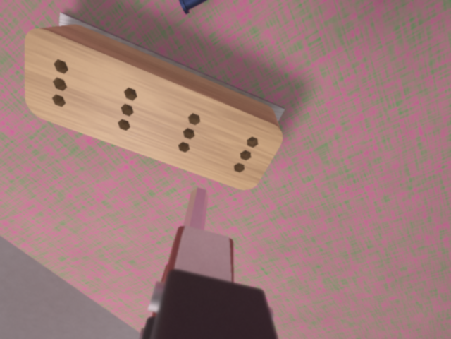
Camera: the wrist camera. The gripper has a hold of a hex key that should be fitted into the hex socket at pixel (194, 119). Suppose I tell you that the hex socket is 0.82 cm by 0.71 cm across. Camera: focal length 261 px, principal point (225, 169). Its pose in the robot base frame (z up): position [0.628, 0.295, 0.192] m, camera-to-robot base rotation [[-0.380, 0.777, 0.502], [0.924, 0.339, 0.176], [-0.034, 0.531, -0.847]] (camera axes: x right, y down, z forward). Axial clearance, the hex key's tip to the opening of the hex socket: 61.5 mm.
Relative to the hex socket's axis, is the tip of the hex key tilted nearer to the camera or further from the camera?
Further

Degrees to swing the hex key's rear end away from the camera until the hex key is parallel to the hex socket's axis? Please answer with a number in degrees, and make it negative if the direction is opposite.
3

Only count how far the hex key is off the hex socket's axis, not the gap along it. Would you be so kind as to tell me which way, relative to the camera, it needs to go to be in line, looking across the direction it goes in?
Toward the camera

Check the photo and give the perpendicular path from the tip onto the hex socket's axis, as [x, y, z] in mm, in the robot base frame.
[-5.7, -13.3, 0.0]

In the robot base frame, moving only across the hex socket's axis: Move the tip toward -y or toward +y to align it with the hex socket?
-y

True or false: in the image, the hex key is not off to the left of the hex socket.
True

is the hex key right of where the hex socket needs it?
yes

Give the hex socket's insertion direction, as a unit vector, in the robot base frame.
[0.00, 0.00, -1.00]
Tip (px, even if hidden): (199, 194)
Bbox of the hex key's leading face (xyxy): [192, 187, 207, 200]
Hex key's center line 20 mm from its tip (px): (194, 225)
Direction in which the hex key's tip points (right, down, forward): [0.02, -0.49, 0.87]
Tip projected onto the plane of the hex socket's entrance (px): (211, 134)
